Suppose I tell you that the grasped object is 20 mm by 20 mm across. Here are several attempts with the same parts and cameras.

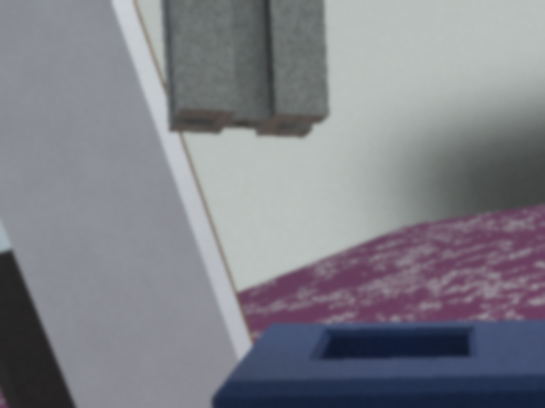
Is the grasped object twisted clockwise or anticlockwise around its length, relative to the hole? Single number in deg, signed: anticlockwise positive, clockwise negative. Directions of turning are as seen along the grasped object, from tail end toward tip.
17.0

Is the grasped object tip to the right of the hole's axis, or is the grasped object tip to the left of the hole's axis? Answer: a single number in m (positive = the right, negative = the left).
-0.0195

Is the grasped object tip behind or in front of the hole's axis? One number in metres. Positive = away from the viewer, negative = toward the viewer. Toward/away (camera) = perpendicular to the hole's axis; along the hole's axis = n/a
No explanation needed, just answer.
0.0119
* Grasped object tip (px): (246, 124)

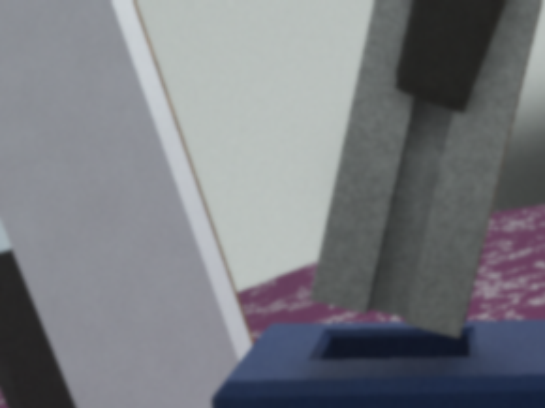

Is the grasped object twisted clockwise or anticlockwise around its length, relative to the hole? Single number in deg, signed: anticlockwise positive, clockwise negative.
-3.7

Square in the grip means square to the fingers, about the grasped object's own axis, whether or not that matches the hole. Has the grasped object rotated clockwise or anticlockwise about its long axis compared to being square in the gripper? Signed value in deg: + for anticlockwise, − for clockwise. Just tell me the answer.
-0.8

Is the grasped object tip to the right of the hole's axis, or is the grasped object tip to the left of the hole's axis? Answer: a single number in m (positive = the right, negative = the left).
-0.0004

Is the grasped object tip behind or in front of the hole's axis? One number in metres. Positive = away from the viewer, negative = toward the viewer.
-0.0067
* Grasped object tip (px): (392, 311)

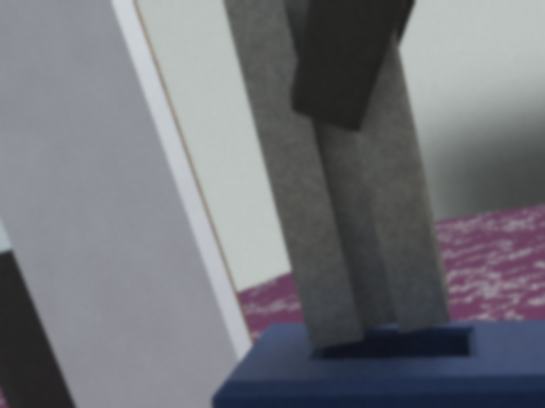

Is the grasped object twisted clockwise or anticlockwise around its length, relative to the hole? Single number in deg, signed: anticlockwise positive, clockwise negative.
0.0

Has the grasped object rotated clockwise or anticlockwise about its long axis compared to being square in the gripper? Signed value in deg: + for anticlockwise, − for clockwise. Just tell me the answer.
-0.4

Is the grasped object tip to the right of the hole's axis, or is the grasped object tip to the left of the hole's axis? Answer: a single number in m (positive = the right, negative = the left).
-0.0018

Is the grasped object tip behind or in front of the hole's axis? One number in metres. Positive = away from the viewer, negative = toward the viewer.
0.0054
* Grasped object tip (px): (383, 318)

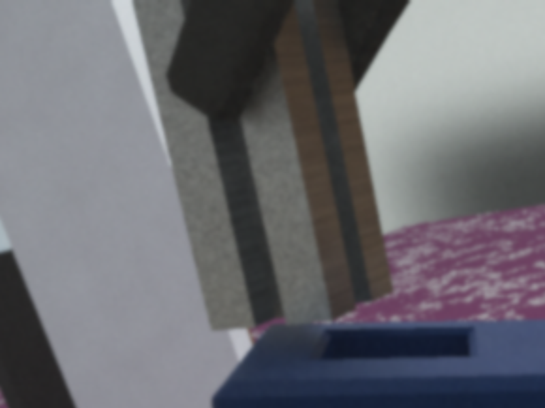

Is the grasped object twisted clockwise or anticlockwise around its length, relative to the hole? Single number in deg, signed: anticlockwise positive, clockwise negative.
-23.3

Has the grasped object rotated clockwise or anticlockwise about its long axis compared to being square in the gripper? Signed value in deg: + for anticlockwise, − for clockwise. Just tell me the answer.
-0.8

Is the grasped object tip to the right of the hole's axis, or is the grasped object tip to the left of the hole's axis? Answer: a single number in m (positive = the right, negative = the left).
-0.0130

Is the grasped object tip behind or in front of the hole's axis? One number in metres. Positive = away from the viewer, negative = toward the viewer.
0.0092
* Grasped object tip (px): (305, 310)

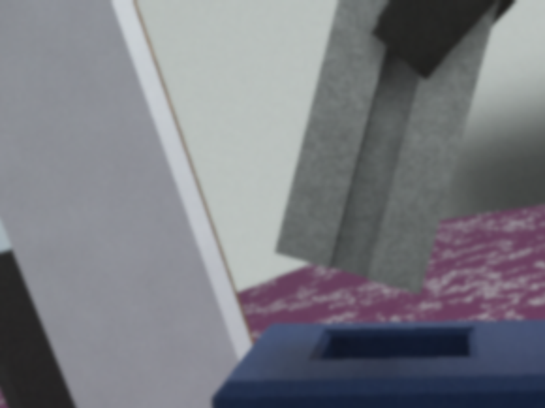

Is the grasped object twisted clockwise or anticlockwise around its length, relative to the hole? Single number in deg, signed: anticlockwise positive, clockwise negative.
0.8

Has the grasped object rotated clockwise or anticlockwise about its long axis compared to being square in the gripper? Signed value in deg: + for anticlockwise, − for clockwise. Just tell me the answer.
0.0

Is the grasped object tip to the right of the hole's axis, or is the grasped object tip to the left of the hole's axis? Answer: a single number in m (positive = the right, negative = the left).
-0.0060
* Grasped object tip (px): (351, 272)

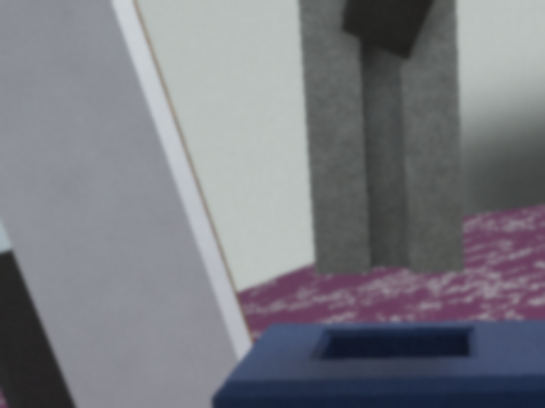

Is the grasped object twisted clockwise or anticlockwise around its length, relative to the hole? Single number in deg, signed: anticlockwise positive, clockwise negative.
0.0

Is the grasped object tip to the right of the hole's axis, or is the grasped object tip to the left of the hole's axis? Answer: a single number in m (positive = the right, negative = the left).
0.0000

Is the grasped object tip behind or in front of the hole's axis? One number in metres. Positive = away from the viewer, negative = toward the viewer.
0.0000
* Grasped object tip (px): (393, 263)

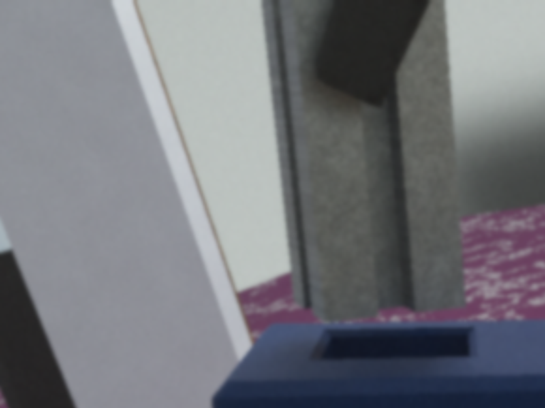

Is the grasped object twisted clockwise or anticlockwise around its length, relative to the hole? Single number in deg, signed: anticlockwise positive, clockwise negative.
18.5

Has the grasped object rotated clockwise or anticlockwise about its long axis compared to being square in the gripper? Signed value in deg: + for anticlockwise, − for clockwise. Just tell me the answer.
18.5

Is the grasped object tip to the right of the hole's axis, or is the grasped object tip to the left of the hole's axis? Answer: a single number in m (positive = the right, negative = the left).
-0.0025
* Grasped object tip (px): (377, 304)

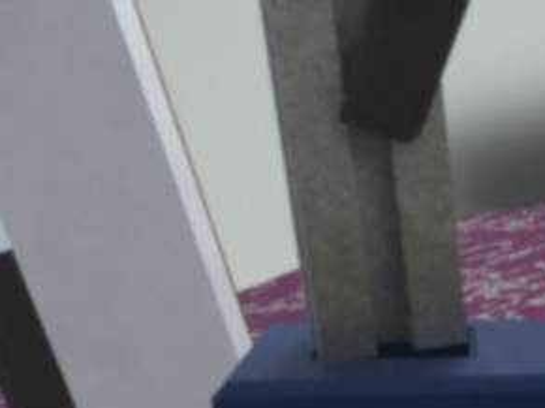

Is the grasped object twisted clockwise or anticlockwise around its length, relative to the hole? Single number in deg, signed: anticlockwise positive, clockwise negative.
11.1

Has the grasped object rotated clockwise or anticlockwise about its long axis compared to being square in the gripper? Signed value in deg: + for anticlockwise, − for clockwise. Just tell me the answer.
-5.6

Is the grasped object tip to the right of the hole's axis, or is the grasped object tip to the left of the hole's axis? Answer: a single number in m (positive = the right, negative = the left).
-0.0016

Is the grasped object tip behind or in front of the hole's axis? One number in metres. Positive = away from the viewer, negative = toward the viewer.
-0.0027
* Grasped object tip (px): (385, 334)
